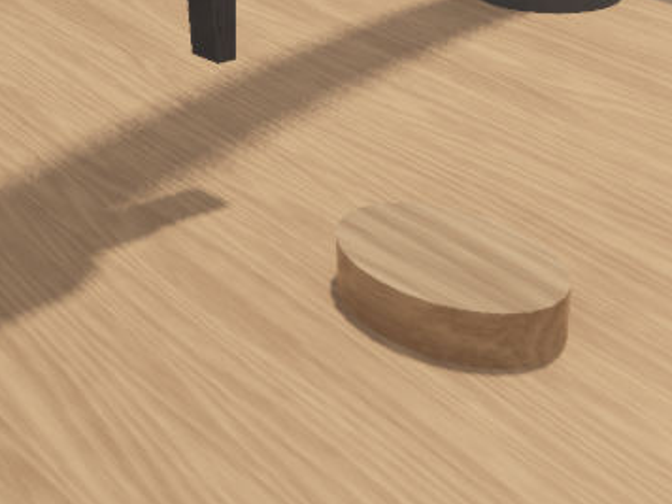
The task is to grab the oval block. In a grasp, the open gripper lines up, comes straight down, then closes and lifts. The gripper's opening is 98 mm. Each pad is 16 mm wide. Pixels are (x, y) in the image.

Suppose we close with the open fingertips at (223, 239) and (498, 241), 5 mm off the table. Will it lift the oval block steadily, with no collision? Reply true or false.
false
